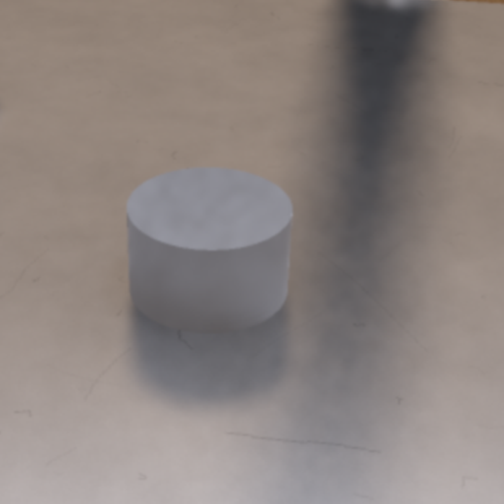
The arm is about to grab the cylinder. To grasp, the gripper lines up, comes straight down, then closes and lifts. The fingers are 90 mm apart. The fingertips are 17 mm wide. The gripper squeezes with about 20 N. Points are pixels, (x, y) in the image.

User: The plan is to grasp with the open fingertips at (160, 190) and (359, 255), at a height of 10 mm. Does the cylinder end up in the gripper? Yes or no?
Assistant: No
